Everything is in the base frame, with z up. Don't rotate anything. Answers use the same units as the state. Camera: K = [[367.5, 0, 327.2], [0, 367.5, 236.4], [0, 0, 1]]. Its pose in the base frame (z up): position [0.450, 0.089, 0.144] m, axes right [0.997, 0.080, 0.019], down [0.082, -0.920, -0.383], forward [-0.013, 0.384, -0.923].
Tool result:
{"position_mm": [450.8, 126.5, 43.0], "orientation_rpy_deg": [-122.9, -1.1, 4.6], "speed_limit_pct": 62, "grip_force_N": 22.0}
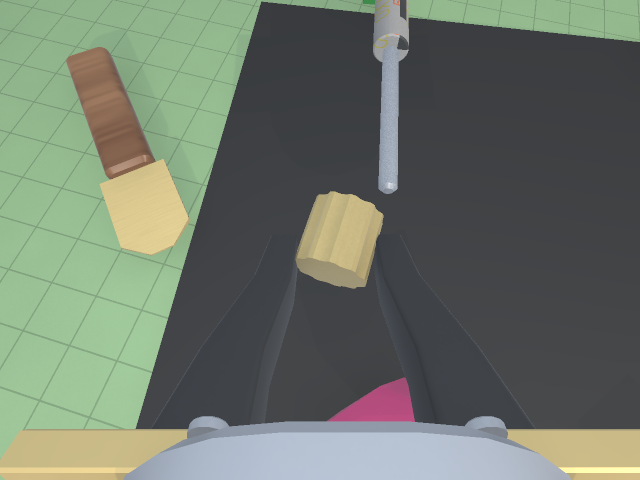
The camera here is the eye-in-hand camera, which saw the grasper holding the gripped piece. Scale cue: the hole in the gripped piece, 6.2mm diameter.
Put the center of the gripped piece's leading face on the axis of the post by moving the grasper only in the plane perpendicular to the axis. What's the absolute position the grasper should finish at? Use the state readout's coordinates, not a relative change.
[462.4, 126.5, 43.4]
